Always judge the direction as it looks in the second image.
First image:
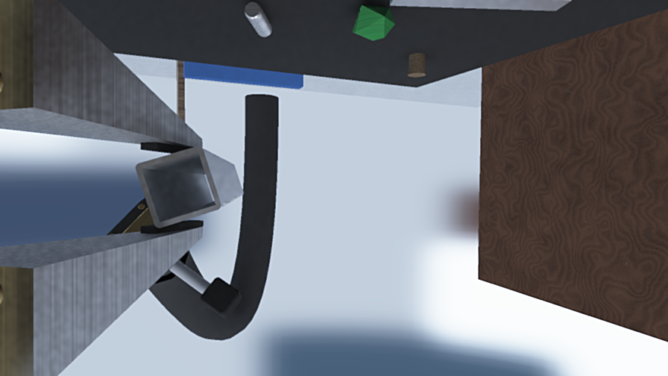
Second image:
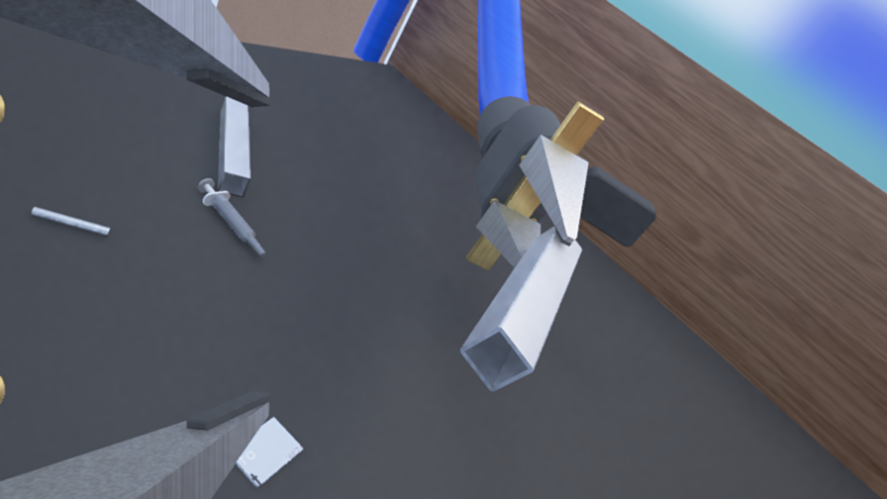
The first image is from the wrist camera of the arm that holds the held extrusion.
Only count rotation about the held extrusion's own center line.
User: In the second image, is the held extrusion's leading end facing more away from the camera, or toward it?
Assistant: Toward
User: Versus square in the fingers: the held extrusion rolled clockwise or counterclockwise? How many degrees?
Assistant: Clockwise, 18°
